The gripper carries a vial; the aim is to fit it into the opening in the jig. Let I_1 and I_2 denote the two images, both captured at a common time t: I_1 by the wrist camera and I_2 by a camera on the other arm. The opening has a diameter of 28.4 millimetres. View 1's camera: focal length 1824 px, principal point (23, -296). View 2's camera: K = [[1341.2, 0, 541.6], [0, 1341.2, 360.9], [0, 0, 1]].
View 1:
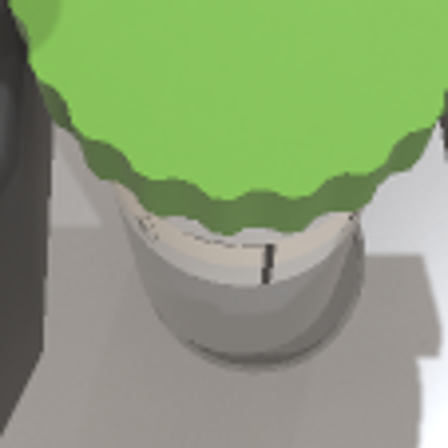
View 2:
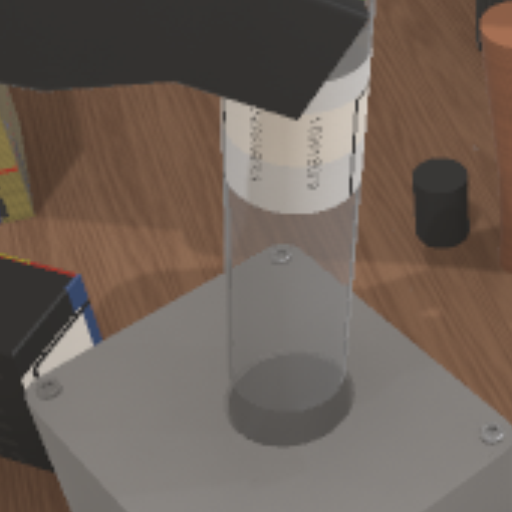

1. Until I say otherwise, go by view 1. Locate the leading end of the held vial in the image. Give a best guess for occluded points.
(237, 246)

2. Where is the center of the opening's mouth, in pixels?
(251, 252)

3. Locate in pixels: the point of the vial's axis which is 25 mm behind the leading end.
(238, 211)

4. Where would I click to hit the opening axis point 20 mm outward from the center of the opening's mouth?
(242, 248)

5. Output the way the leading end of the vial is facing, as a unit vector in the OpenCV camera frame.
[0.10, 0.43, 0.90]

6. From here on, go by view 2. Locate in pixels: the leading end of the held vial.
(287, 368)

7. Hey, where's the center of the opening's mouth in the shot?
(289, 396)

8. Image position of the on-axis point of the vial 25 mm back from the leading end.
(289, 293)

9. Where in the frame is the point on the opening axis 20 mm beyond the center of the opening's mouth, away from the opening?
(278, 337)

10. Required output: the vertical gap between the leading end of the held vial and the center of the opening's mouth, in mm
8.0

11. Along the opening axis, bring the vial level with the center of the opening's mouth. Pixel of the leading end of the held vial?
(291, 391)

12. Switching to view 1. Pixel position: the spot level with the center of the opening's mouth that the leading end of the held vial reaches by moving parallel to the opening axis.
(240, 247)

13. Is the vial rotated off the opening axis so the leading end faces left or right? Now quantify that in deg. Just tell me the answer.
4° left

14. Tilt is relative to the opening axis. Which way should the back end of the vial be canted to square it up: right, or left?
It should be canted left.

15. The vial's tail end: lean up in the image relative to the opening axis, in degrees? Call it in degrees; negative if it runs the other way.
7

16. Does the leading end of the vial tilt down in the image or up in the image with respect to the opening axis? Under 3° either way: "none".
down

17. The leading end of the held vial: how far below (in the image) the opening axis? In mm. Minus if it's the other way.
-0.6
